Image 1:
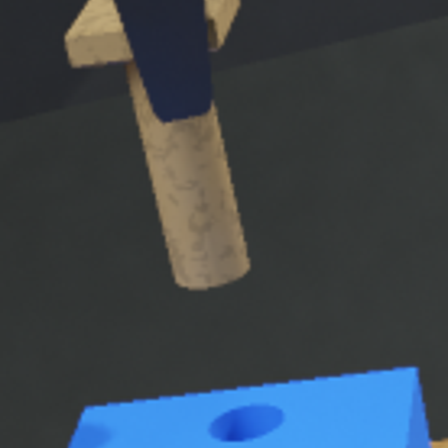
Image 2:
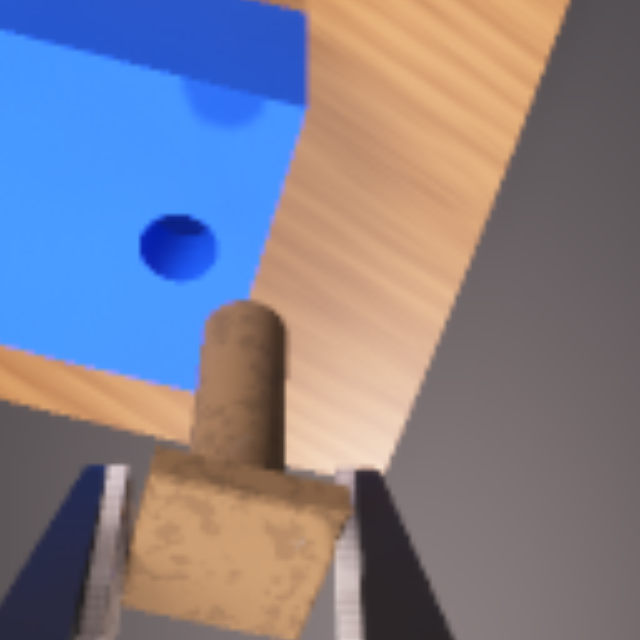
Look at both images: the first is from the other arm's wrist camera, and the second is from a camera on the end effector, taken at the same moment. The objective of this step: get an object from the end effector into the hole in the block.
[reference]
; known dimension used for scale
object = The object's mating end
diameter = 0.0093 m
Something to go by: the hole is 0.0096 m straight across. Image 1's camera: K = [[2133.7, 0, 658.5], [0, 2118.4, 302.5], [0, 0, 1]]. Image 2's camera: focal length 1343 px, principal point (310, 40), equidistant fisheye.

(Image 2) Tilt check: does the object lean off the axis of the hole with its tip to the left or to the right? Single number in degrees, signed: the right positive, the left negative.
0
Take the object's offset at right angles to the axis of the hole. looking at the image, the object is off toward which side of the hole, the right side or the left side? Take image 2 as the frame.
the right side
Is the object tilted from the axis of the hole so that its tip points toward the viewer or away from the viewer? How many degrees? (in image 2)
0°
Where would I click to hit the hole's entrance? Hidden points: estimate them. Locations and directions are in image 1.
(246, 422)
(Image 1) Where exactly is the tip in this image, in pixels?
(212, 272)
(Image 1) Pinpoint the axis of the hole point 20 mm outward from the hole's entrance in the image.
(214, 280)
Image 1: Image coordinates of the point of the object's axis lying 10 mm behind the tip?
(195, 199)
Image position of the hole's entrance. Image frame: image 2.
(178, 248)
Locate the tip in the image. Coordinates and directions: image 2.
(245, 335)
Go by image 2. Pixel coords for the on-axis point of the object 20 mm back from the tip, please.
(236, 452)
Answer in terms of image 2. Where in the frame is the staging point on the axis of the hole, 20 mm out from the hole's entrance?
(162, 344)
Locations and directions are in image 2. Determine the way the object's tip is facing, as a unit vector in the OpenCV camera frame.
[0.00, -0.39, 0.92]
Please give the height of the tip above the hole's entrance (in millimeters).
17
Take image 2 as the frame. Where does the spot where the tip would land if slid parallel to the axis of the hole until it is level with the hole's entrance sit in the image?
(251, 251)
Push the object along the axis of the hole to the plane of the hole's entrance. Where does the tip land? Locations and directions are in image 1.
(239, 393)
